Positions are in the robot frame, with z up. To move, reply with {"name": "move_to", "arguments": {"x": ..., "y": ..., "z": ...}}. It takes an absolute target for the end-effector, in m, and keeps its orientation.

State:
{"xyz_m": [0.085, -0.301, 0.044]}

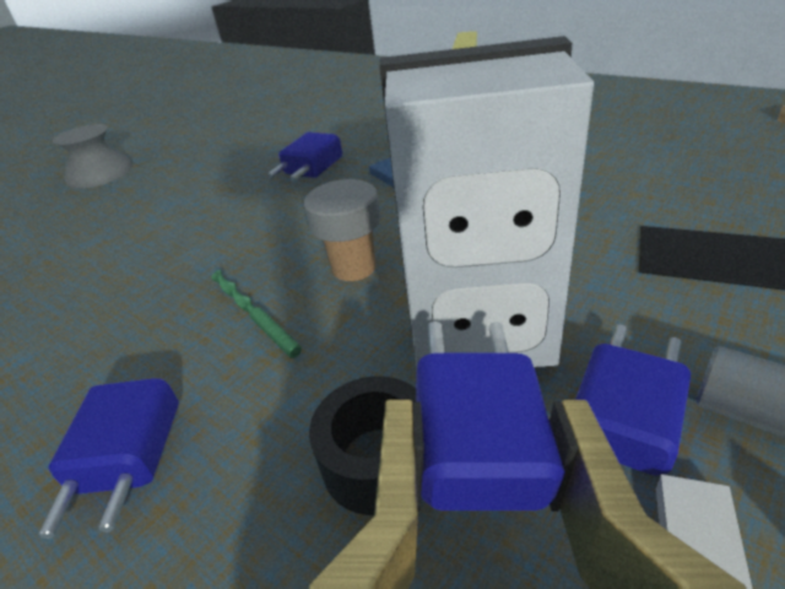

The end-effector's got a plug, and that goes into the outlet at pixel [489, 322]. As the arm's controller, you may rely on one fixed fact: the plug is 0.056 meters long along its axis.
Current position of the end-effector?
[0.085, -0.301, 0.044]
